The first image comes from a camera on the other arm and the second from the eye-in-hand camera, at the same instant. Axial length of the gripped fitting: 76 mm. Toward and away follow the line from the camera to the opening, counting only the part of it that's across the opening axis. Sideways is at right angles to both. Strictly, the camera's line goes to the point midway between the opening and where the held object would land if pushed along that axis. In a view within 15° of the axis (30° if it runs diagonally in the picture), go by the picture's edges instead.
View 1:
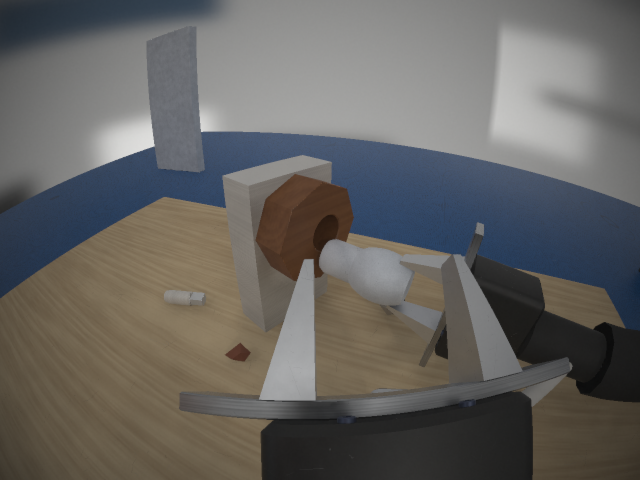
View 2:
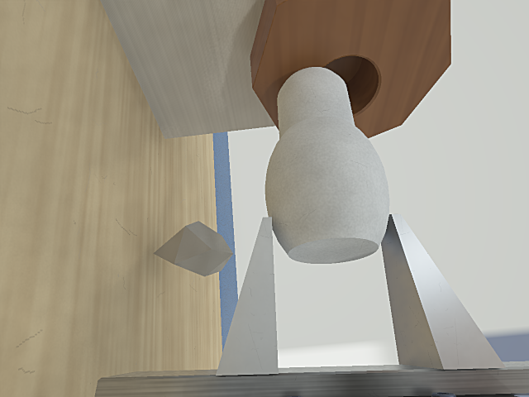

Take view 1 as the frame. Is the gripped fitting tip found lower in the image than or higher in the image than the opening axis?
lower
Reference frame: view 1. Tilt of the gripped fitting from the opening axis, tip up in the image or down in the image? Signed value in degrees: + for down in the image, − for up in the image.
3.9
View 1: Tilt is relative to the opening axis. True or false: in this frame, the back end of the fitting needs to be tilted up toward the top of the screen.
False
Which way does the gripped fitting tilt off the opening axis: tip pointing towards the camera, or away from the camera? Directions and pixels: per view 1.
towards
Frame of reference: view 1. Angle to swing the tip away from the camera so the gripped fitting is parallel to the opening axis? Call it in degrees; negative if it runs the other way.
10.6
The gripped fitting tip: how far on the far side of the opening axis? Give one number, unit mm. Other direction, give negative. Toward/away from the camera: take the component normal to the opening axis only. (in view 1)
6.5
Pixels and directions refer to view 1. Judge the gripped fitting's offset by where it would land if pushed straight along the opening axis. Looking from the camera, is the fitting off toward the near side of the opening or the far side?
Far side
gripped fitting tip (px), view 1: (327, 254)
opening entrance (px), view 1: (327, 233)
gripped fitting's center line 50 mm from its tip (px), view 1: (379, 275)
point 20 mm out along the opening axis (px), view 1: (345, 241)
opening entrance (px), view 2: (343, 91)
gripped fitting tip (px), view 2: (310, 92)
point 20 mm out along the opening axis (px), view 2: (354, 116)
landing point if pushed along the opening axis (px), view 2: (308, 86)
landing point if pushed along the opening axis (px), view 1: (322, 252)
